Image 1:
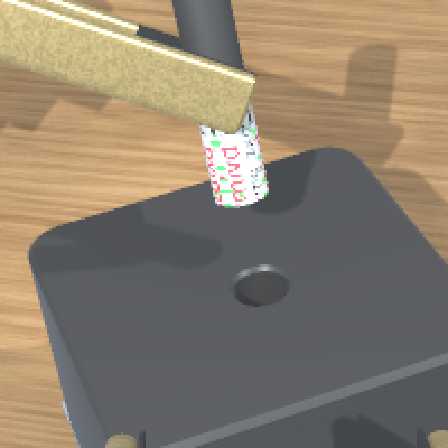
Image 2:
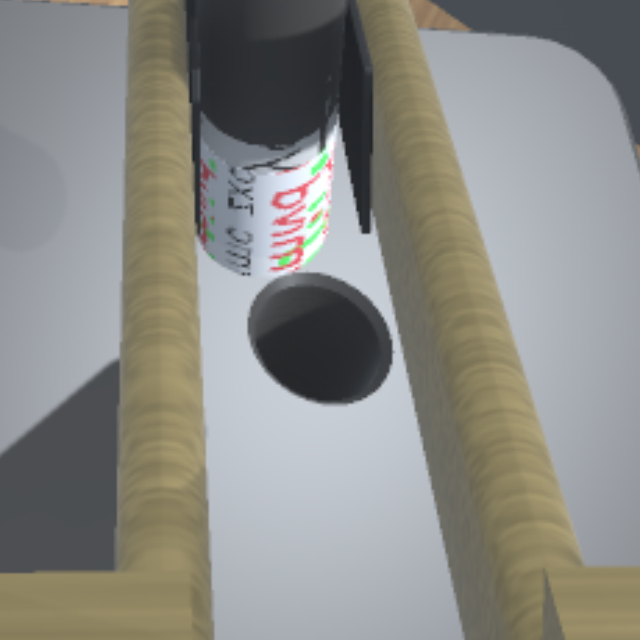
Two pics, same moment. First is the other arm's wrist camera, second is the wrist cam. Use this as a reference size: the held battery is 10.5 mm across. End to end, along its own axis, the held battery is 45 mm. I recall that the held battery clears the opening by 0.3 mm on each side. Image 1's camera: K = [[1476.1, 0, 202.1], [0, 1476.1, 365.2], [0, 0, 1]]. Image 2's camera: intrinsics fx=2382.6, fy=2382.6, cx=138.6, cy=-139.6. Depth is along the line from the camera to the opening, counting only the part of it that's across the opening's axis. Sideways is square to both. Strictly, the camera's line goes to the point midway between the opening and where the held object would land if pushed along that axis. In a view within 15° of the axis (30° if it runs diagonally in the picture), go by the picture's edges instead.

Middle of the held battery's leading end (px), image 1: (242, 197)
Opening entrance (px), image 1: (261, 285)
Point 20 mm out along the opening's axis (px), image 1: (250, 201)
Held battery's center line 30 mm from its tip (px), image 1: (210, 46)
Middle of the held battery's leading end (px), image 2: (260, 222)
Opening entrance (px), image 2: (320, 337)
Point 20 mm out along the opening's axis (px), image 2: (397, 203)
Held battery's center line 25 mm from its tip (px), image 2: (269, 28)
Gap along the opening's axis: 14.7 mm
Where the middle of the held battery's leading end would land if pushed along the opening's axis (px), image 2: (211, 320)
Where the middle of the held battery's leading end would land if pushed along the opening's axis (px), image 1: (250, 257)
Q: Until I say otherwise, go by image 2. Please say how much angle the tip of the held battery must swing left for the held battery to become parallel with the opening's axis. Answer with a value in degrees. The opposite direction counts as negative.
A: 13
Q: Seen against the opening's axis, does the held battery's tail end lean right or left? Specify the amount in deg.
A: Left, 13 degrees
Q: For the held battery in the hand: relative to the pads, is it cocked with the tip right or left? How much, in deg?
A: 0 degrees
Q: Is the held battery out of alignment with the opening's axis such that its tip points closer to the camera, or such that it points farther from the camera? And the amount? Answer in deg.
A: Farther, 8 degrees
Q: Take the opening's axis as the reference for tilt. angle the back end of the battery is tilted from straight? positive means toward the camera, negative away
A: +8°
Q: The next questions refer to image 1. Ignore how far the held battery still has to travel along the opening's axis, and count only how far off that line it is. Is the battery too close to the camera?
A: No.
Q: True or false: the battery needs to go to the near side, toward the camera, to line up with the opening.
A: True
